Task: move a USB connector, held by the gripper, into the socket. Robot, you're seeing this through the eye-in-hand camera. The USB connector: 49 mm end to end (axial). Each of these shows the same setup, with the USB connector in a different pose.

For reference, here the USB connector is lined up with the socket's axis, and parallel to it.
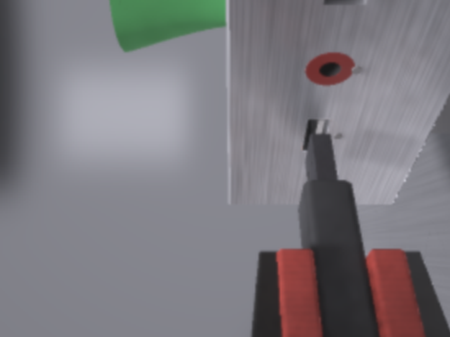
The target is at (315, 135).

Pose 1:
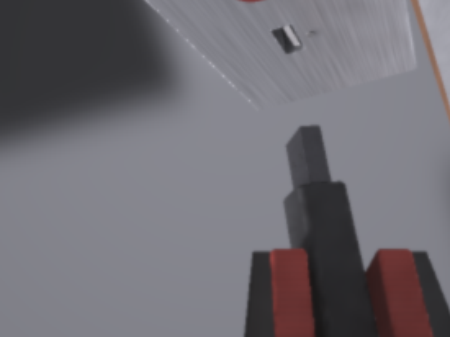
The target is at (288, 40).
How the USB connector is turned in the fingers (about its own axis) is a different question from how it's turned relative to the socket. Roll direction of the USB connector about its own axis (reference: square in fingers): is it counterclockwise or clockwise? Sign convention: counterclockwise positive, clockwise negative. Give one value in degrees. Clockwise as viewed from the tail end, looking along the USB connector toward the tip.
-8
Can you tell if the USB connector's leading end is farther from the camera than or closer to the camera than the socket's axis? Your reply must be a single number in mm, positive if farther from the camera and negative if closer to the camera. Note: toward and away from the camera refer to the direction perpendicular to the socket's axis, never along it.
2

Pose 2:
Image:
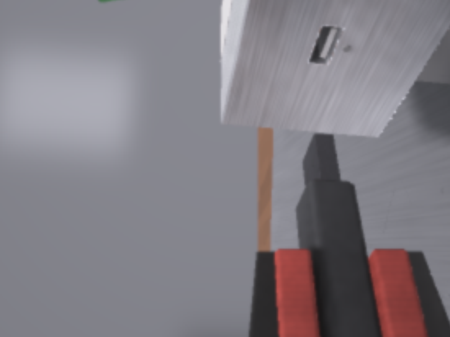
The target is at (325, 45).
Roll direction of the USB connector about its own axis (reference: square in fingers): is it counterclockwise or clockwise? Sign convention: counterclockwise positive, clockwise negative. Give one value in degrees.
-6
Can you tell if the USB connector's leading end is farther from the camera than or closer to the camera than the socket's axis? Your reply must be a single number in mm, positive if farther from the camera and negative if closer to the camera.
12

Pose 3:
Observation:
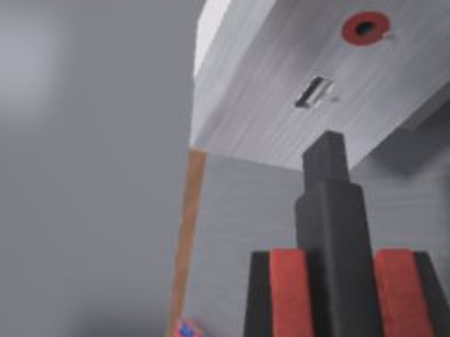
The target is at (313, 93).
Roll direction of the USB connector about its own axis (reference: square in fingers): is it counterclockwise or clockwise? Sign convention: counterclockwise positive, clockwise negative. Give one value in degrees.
-19
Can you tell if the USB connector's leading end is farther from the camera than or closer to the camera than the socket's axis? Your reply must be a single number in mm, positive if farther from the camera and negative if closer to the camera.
4

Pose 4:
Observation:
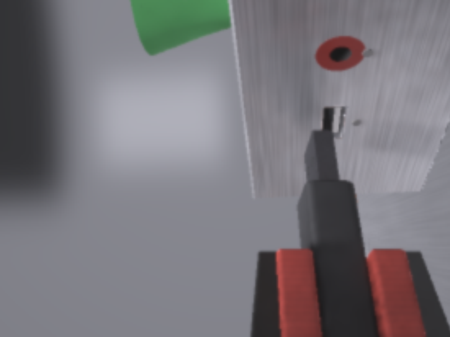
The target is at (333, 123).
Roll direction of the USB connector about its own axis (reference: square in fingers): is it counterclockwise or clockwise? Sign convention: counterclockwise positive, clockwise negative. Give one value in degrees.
-2
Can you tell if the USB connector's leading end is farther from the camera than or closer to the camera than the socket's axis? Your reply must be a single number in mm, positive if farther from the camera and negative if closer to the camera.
0

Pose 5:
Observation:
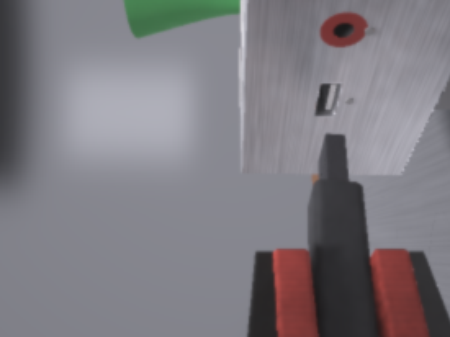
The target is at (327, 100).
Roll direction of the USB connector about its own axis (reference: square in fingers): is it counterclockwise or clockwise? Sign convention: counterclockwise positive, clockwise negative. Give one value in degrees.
0
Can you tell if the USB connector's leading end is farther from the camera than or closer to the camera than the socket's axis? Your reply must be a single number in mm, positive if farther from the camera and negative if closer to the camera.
3

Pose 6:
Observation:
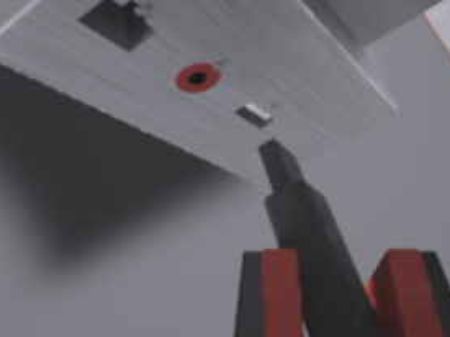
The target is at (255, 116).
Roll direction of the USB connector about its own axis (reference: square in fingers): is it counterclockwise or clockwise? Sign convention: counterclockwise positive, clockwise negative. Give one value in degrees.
31
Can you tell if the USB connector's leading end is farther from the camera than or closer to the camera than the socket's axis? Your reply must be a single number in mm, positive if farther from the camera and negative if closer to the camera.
-1

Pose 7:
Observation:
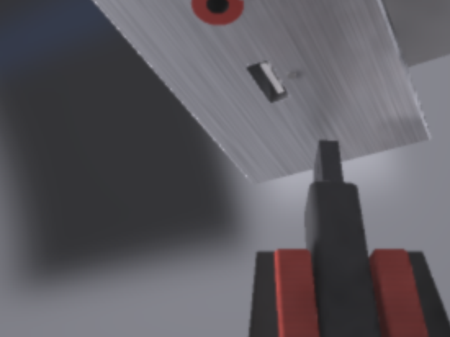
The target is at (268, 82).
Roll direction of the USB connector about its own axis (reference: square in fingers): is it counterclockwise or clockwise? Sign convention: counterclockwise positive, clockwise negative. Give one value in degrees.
0
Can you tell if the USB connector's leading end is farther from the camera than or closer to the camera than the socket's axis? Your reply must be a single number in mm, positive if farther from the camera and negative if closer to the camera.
21
